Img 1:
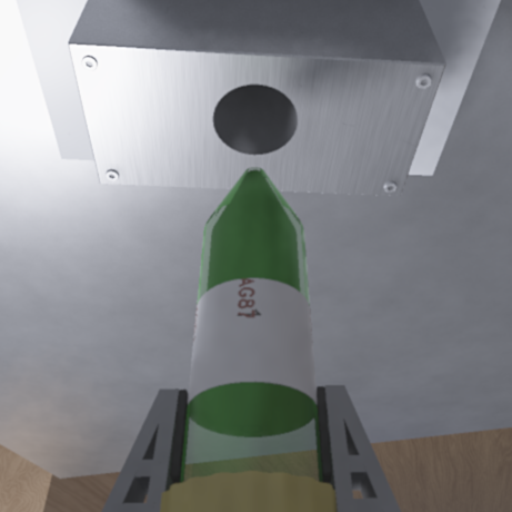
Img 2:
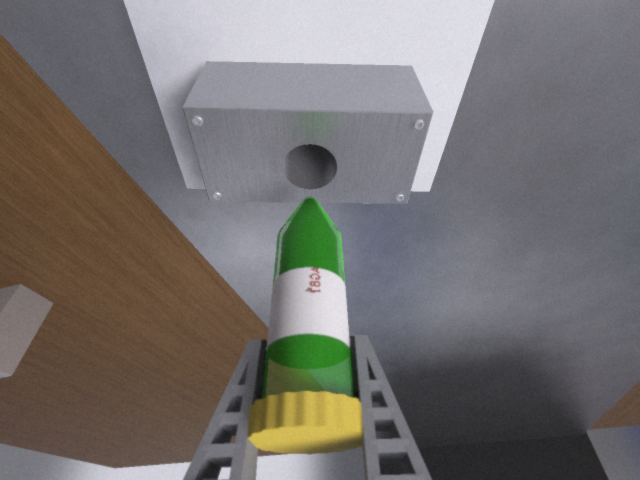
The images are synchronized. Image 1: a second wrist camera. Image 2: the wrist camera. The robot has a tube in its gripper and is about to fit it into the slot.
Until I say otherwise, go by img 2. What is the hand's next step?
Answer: It's lined up and straight, so slide it straight in.
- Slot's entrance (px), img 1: [255, 121]
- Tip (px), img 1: [254, 175]
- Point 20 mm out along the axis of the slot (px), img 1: [254, 161]
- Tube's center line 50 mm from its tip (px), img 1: [253, 319]
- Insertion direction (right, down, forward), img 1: [-0.01, -0.75, 0.66]
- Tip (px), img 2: [309, 201]
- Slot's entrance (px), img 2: [310, 168]
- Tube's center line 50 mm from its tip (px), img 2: [308, 294]
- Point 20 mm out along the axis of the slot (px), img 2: [309, 193]
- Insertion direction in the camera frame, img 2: [-0.01, -0.75, 0.66]
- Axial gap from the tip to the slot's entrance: 25.7 mm
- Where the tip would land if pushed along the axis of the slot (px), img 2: [310, 167]
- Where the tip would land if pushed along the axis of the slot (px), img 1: [255, 122]

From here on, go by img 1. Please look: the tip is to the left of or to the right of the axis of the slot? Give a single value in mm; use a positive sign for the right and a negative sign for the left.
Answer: 0.0
